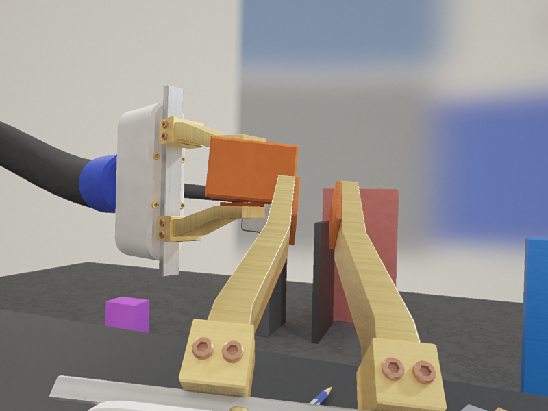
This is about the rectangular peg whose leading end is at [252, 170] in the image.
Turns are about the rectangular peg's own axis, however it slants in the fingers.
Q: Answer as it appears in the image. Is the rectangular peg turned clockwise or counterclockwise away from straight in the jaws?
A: clockwise

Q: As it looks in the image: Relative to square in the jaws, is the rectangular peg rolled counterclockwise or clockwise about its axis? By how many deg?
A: 4° clockwise

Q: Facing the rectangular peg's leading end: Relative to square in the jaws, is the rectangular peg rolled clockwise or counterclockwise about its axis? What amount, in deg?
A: 4° clockwise
